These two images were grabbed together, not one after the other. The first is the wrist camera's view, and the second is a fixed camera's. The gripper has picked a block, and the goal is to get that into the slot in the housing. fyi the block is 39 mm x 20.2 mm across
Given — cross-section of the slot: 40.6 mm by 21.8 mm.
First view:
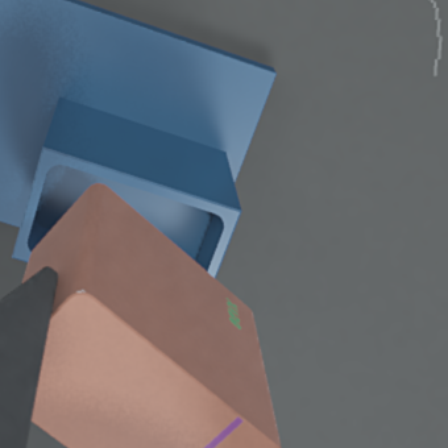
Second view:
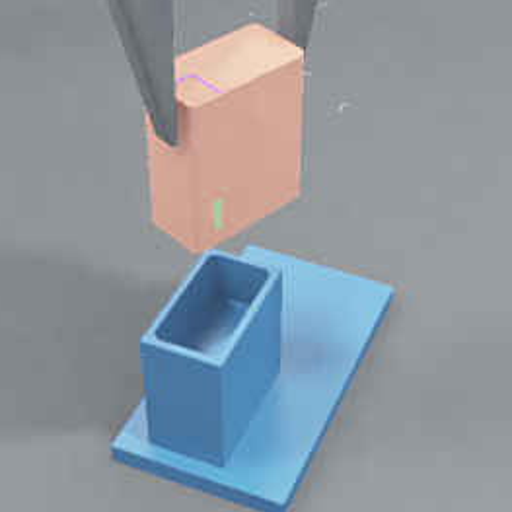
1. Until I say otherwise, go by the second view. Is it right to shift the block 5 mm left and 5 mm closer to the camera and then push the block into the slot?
No. That move goes the wrong way. Roll the block 24° counterclockwise, as seen from its rear end. Shift the block 5 mm left and 5 mm farther from the camera. Then push it straight in.
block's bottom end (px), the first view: x=143, y=287
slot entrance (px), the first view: x=125, y=235
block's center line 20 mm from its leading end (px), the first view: x=142, y=335
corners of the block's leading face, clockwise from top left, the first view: x=97, y=177, x=258, y=315, x=184, y=386, x=24, y=259
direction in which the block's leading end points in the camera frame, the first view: [0.01, -0.48, 0.88]
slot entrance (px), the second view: x=213, y=302
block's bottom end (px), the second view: x=227, y=207
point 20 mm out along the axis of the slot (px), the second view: x=212, y=254
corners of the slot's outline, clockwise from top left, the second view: x=210, y=252, x=273, y=271, x=217, y=358, x=150, y=337
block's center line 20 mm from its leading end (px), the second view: x=226, y=150
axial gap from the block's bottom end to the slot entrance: 42 mm
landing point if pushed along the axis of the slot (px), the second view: x=229, y=313
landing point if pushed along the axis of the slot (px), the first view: x=143, y=212
